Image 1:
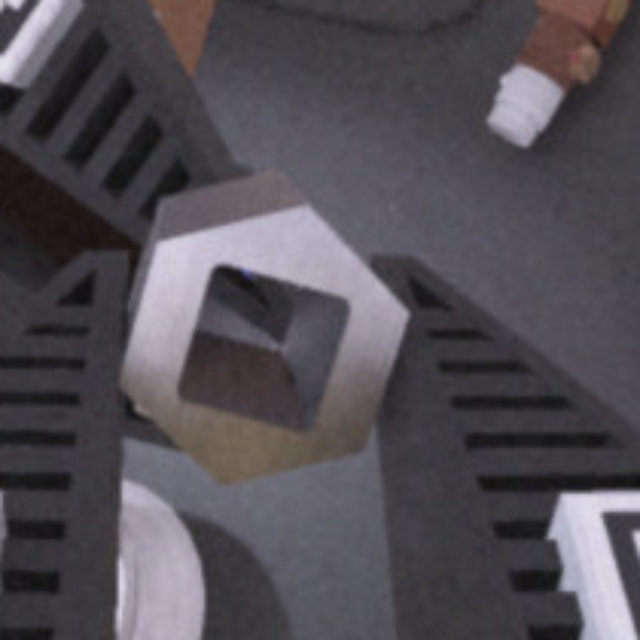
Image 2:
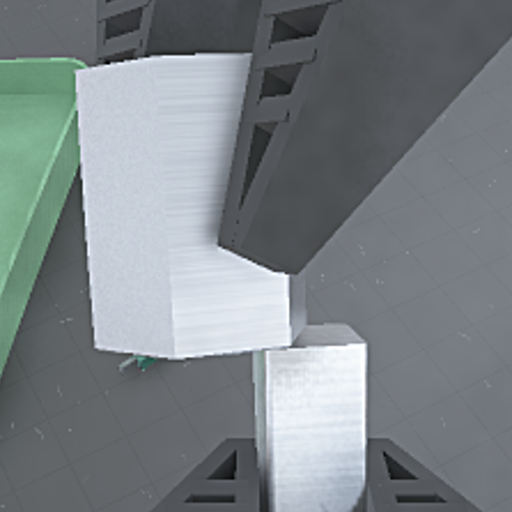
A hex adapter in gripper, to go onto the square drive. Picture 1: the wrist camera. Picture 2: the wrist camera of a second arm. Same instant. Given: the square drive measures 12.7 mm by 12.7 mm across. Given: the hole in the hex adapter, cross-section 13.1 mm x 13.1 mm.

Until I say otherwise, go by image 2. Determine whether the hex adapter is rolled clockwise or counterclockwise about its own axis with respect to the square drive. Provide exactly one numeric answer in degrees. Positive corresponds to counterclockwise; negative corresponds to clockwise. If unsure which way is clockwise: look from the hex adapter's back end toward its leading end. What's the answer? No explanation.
+12
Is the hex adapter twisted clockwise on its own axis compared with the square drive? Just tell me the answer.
No
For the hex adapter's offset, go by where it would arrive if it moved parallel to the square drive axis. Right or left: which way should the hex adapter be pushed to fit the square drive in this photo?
It should be pushed to the right.
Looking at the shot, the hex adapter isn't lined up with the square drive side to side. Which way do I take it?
Right
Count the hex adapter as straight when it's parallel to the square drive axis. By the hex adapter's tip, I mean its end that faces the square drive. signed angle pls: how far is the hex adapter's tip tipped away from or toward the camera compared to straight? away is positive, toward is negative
-2°
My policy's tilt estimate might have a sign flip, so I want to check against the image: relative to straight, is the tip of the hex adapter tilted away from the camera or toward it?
The tip is tilted toward the camera.
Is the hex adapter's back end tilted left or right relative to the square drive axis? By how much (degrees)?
Left, 1°
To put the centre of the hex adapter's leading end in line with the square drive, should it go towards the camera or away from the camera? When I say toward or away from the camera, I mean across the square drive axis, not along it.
Away
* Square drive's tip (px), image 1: (205, 387)
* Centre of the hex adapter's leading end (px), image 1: (243, 282)
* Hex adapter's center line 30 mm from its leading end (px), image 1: (261, 341)
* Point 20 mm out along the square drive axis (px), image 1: (204, 437)
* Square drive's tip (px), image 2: (307, 336)
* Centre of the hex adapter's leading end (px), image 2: (204, 337)
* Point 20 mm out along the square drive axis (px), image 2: (303, 176)
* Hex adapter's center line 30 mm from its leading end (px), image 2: (189, 90)
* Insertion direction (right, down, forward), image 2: [0.04, 0.94, 0.34]
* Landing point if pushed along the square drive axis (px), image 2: (204, 346)
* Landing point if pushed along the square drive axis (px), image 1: (243, 281)
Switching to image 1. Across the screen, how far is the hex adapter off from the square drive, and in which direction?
4.3 mm to the right
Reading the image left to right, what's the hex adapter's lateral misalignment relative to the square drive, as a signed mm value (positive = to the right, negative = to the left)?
+4.3 mm
